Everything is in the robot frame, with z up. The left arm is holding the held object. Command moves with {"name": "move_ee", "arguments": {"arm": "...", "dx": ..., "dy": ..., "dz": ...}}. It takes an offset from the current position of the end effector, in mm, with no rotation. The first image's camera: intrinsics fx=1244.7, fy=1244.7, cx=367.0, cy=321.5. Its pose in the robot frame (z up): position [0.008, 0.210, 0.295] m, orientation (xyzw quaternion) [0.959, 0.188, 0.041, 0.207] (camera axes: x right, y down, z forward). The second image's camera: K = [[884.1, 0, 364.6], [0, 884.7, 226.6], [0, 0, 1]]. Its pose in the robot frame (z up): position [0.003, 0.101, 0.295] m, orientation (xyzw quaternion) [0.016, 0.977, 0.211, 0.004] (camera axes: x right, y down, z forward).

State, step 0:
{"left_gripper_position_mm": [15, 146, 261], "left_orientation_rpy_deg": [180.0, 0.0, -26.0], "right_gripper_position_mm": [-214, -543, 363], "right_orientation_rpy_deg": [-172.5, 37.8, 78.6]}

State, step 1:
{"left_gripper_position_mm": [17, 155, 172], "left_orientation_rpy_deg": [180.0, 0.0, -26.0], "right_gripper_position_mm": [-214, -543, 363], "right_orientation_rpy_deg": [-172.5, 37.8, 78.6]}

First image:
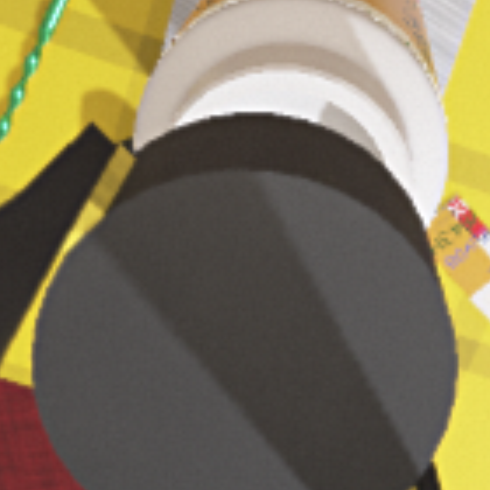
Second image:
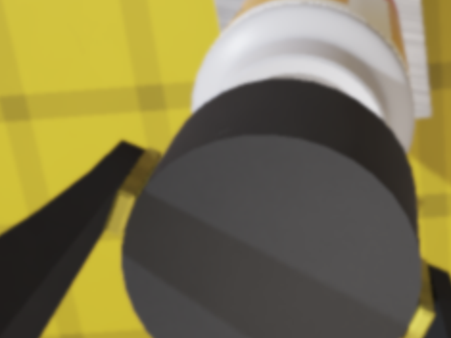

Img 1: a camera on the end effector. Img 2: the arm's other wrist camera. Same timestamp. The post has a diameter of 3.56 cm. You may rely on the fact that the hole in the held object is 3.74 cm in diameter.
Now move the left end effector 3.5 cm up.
{"name": "move_ee", "arguments": {"arm": "left", "dx": 0, "dy": 0, "dz": 35}}
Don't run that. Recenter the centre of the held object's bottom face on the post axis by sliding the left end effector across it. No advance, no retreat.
{"name": "move_ee", "arguments": {"arm": "left", "dx": 1, "dy": 1, "dz": 0}}
